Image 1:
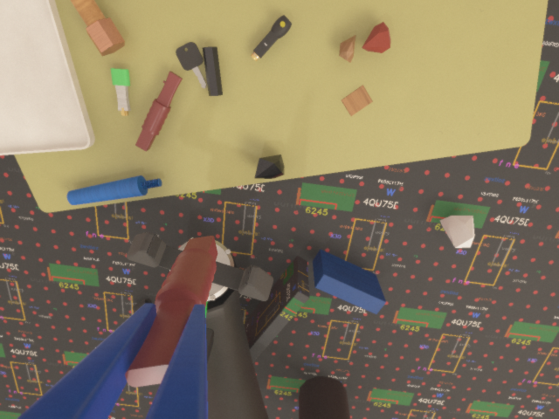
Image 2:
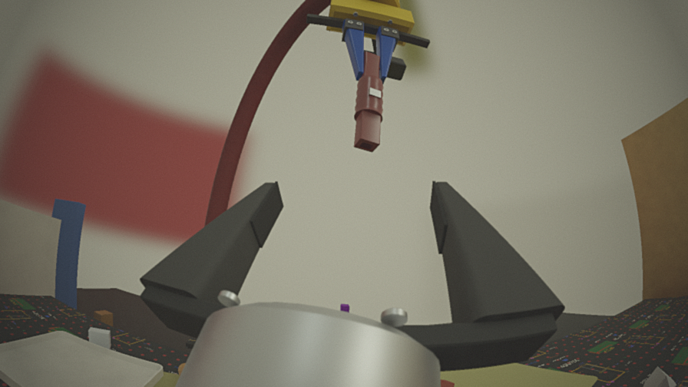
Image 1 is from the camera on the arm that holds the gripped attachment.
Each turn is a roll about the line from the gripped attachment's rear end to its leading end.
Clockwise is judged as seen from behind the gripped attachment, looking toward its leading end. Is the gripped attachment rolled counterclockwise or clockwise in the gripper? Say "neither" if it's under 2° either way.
counterclockwise
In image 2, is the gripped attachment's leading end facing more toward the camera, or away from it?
toward
